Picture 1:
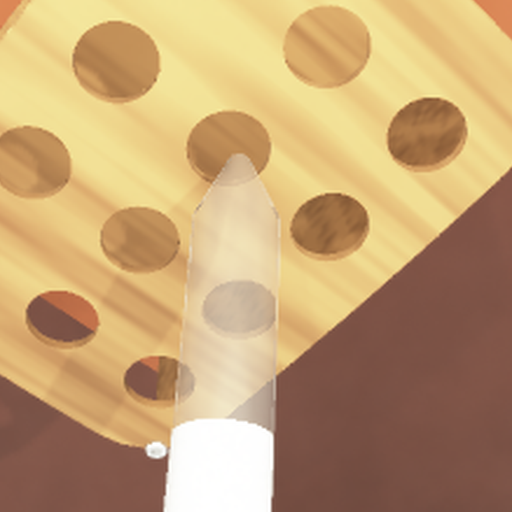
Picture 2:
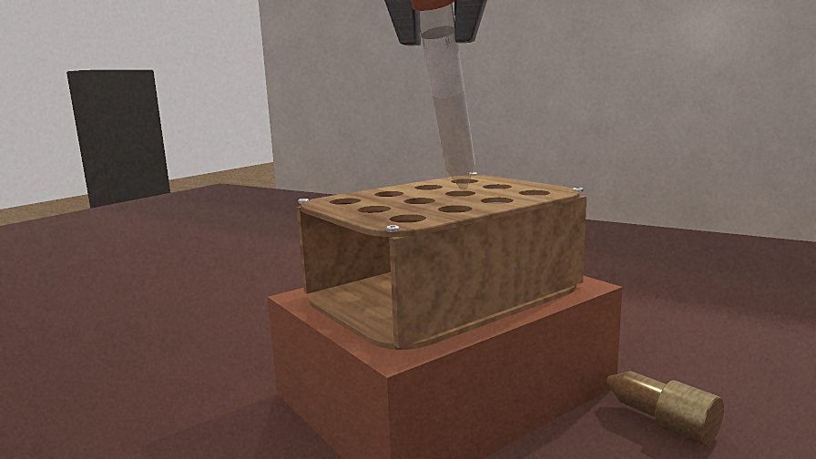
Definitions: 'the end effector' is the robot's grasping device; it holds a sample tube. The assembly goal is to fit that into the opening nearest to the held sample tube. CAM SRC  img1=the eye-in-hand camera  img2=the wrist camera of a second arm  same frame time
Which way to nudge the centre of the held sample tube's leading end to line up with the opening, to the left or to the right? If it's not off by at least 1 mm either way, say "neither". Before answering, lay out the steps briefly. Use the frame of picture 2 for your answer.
Tip at (463, 187), opening at (460, 193)
Gap along the axis ≈ 2.8 mm
Pushed straight in, it lands at (463, 193)
Its miss has a component of 3.5 px to the right
Scale that way ≈ 2.13 px/mm
Offset = 3.5 / 2.13 = 1.6 mm
=> Left

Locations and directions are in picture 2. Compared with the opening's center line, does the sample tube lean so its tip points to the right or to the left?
Right

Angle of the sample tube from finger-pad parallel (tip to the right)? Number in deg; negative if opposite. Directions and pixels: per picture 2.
4

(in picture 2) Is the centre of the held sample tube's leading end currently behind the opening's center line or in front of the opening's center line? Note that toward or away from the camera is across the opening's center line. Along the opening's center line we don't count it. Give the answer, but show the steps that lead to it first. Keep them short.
Picture 2: tip at (463, 187), opening at (460, 193)
Picture 1: tip at (239, 160), opening at (228, 149)
Let g be the gap along the axis, d the offset away from picture 2's camera, and s the offset to the right in picture 2
s ≈ 1.6 mm
In picture 2 it looks 2.5 mm out along the axis: 0.98 g + 0.19 d = 2.5
In picture 1 it looks 2.0 mm out along the axis: 0.44 g - 0.89 d - 0.07 s = 2.0
Solving: g = 2.7 mm, d = -1.0 mm
=> In front

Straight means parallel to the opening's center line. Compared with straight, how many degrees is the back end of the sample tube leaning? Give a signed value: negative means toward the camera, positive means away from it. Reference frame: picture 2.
-23°

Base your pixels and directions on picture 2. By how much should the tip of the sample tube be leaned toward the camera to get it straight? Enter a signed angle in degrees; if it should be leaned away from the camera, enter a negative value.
23°
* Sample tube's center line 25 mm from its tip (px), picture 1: (232, 288)
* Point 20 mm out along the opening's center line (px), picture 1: (232, 208)
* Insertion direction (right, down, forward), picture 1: [0.02, -0.46, 0.89]
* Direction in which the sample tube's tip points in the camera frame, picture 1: [0.08, -0.78, 0.63]
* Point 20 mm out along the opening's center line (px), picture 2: (459, 150)
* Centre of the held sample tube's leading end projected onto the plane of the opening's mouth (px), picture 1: (239, 153)

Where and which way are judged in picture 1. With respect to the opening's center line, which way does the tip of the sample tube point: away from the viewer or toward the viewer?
Toward
